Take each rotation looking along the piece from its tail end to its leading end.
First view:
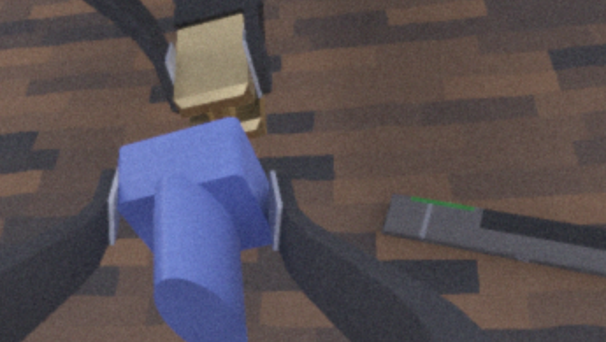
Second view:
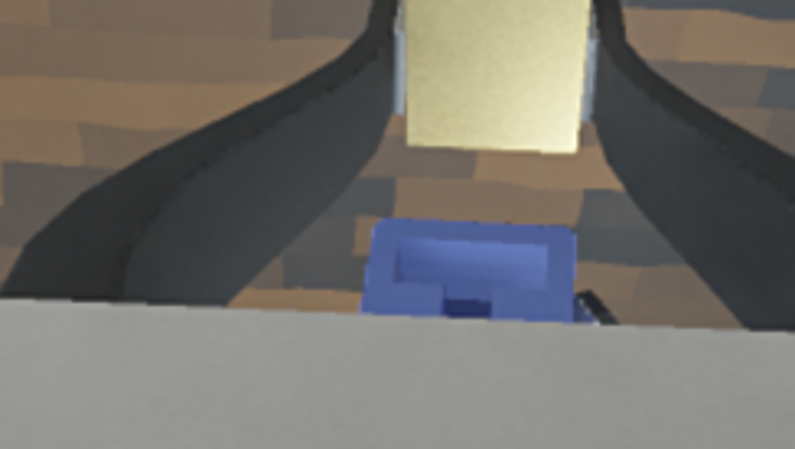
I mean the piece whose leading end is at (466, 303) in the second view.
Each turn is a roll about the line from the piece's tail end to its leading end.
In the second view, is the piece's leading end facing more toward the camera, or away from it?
Toward
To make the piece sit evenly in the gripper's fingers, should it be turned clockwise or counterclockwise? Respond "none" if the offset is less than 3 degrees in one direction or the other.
Clockwise
